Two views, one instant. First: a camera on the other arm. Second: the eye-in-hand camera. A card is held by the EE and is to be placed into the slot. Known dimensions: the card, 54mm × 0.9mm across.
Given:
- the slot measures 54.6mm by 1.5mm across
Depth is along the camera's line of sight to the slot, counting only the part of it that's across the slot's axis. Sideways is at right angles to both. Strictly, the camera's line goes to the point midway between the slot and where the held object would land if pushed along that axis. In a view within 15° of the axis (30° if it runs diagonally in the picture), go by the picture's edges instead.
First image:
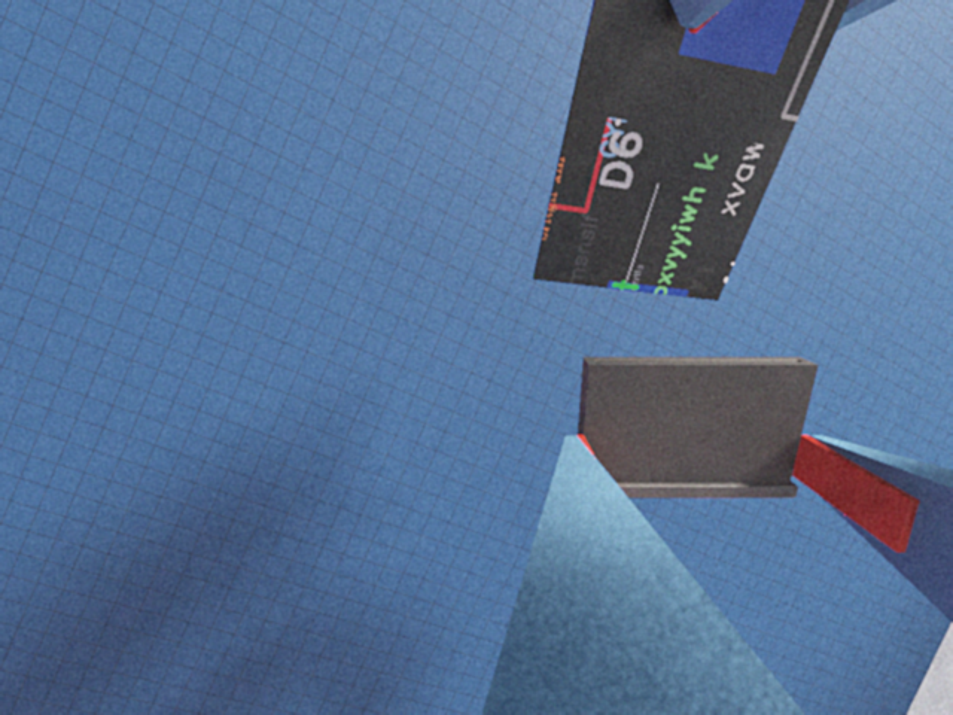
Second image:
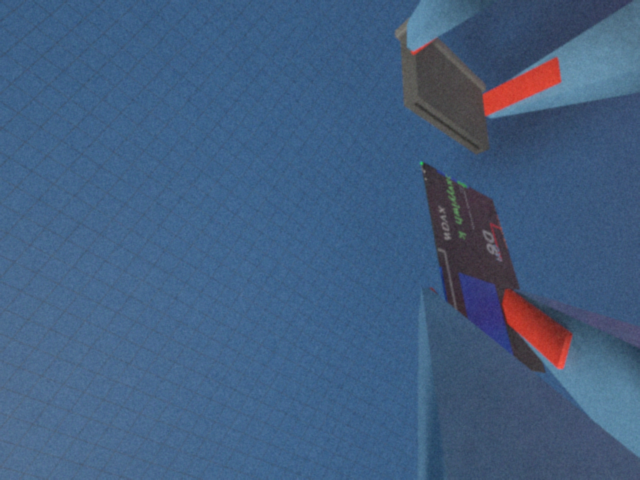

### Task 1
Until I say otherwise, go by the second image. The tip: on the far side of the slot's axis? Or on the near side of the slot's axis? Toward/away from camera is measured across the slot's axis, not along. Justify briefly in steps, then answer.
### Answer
The second image: tip at (459, 181), slot at (451, 129)
The first image: tip at (628, 290), slot at (697, 360)
Let g be the gap along the axis, d the offset away from the second image's camera, and s the offset to the right in the second image
s ≈ 1.2 mm
In the second image it looks 25.5 mm out along the axis: 0.84 g + 0.54 d = 25.5
In the first image it looks -19.5 mm across the axis (right is positive): -1.0 d + 0.01 s = -19.5
Solving: g = 17.8 mm, d = 19.5 mm
Answer: far side

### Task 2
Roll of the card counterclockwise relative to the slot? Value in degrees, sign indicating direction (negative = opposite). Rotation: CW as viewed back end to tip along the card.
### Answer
6

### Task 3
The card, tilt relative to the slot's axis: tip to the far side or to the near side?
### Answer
far side

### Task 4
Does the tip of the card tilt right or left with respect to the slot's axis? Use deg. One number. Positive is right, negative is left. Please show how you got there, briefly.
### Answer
Tip at (459, 181)
50 mm back along its center line: (482, 275)
If it were straight, that would be at (469, 282)
The difference has a component of 13.5 px right
At about 2.56 px/mm, that's 13.5 / 2.56 = 5.3 mm
Its back end leans asin(5.3 / 50) = 6° that way, so its tip points left
Answer: -6

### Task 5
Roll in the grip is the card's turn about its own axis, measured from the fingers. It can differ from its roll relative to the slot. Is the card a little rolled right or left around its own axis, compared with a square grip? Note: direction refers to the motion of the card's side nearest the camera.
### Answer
right
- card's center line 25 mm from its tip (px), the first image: (659, 194)
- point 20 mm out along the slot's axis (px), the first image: (709, 286)
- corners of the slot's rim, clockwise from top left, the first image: (598, 360), (794, 360), (798, 361), (599, 361)
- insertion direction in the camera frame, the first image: [0.00, 0.95, 0.30]
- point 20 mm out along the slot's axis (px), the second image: (455, 169)
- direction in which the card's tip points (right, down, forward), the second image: [0.03, -0.88, 0.48]
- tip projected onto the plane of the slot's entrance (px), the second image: (456, 150)
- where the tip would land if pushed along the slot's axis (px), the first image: (621, 352)

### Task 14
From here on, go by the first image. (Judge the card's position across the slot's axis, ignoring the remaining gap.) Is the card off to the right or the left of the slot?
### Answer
It's off to the left.
